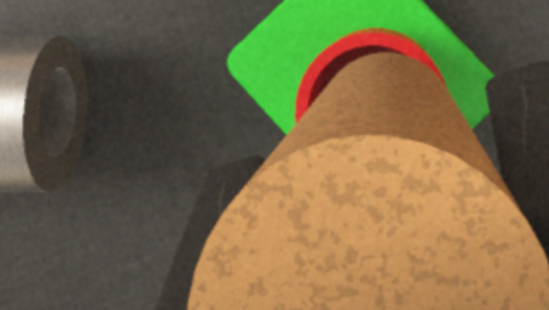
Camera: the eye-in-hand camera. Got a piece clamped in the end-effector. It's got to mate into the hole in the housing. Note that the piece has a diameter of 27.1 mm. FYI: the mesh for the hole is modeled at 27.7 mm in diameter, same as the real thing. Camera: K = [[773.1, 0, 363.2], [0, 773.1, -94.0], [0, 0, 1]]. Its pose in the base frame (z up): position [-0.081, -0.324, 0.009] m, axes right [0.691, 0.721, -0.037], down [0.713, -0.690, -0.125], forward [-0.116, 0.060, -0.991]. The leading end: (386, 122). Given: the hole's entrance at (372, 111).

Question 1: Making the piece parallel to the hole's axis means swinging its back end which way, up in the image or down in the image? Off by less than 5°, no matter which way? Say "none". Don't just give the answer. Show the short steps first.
Leading end at (386, 122)
50 mm back along its center line: (382, 180)
If it were straight, that would be at (384, 180)
The difference has a component of 0.5 px down in the image
At about 7.86 px/mm, that's 0.5 / 7.86 = 0.1 mm
Its back end leans asin(0.1 / 50) = 0° that way
So: none

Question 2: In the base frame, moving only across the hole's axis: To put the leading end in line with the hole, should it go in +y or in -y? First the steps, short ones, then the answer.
Move right ≈ -3.1 mm, along [0.69, 0.72, 0.00]
Move down in the image ≈ -0.6 mm, along [0.72, -0.69, 0.00]
y: -3.1 × 0.72 + -0.6 × -0.69 = -1.8 mm
So: -y

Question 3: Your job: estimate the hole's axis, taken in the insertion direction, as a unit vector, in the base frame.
[0.00, 0.00, -1.00]

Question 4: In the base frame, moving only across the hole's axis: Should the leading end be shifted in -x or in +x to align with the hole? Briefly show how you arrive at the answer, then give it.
Move right ≈ -3.1 mm, along [0.69, 0.72, 0.00]
Move down in the image ≈ -0.6 mm, along [0.72, -0.69, 0.00]
x: -3.1 × 0.69 + -0.6 × 0.72 = -2.6 mm
So: -x

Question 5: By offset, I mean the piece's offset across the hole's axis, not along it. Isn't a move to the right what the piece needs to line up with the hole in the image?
No

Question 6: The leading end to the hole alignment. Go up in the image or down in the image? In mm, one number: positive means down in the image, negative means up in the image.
-0.6

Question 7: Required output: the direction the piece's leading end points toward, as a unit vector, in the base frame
[0.00, 0.00, -1.00]

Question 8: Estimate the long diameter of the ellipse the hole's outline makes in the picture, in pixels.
134 px

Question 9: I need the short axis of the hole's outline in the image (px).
130 px

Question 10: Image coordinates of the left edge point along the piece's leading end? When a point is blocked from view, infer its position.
(318, 122)

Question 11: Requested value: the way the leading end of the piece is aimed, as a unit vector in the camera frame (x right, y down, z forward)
[0.04, 0.12, 0.99]

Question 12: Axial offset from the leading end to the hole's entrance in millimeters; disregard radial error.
Unclear when looking along the axis: about 0 to 15 mm. A look from the side would help.

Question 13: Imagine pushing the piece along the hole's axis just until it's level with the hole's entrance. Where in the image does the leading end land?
(387, 114)
